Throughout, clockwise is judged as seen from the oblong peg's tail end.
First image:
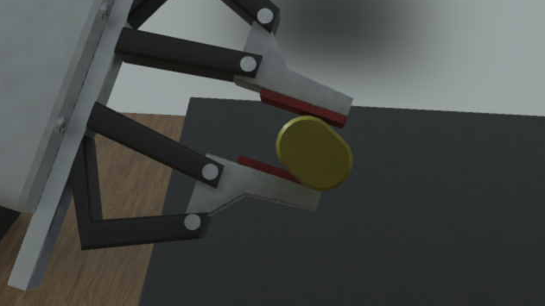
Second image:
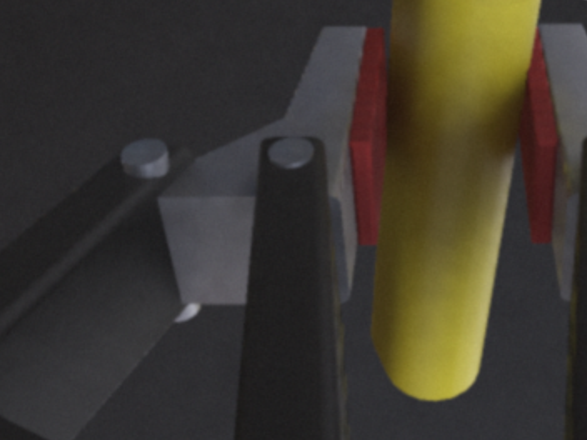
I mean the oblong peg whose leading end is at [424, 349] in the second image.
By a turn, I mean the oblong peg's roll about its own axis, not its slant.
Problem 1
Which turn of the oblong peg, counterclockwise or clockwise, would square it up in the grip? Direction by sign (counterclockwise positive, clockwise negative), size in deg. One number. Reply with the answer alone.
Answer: -24
